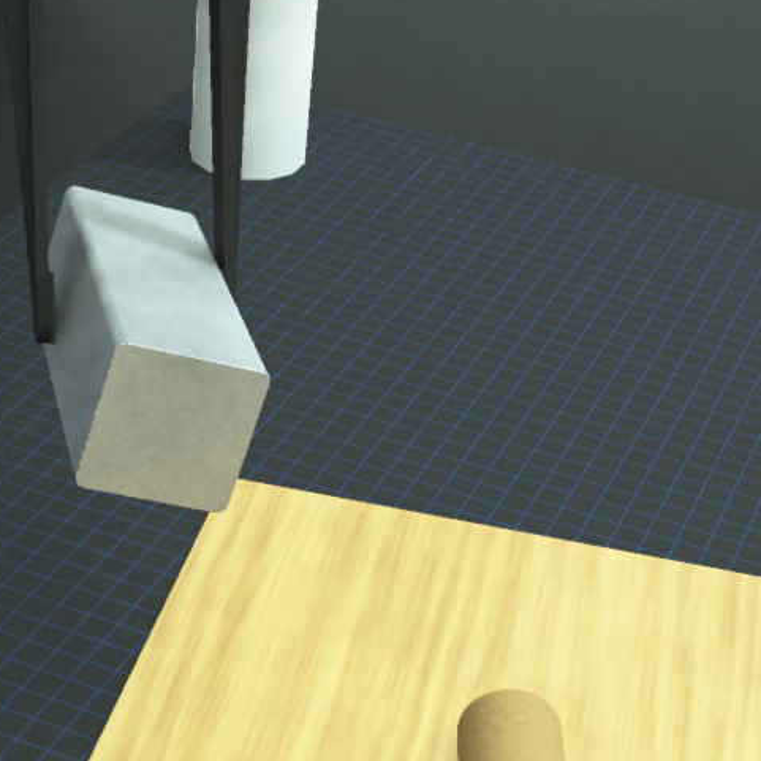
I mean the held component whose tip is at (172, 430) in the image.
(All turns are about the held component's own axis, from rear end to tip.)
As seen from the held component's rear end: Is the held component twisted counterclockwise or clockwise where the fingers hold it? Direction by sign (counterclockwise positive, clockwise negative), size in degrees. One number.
15

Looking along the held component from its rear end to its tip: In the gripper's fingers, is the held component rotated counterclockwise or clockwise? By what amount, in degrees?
15 degrees counterclockwise
